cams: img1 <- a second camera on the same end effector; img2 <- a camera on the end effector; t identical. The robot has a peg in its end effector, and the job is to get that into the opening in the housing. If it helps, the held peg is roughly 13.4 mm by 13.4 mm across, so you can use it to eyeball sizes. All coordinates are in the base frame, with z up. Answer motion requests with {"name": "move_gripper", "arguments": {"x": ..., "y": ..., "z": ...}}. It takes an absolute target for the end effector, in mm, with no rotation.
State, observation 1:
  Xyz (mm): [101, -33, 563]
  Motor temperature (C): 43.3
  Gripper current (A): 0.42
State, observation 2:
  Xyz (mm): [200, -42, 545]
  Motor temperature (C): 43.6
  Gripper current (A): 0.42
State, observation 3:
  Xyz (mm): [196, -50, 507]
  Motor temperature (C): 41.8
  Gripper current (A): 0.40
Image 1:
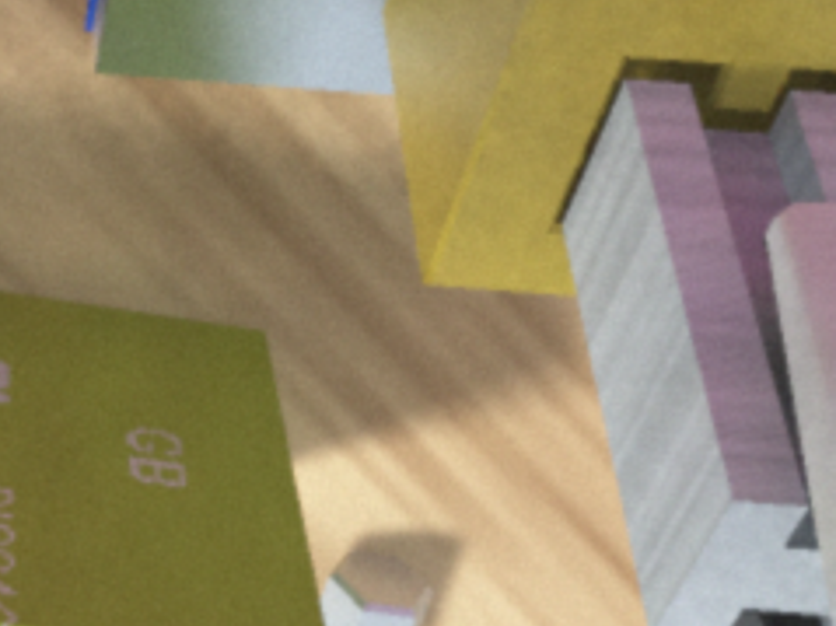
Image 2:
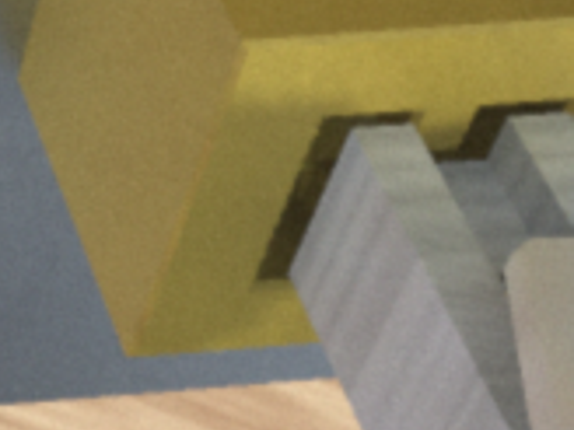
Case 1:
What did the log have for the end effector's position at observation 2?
[200, -42, 545]
